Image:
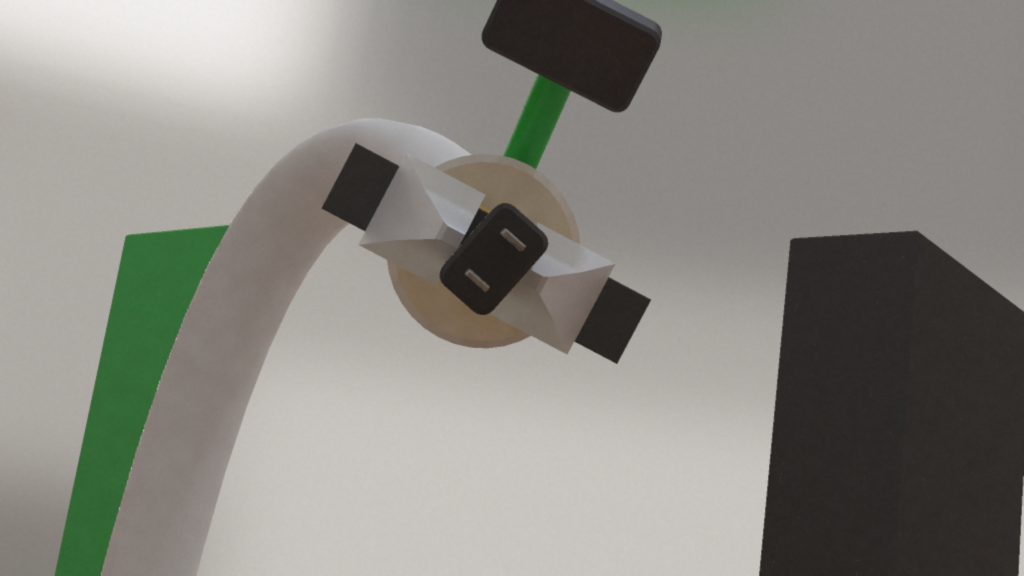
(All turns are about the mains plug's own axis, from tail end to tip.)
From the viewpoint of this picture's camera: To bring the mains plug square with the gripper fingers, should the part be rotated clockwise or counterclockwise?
Counterclockwise

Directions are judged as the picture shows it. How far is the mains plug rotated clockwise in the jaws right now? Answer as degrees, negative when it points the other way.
+14

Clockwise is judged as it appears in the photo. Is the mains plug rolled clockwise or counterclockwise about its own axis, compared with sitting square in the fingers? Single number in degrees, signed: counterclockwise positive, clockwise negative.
-14
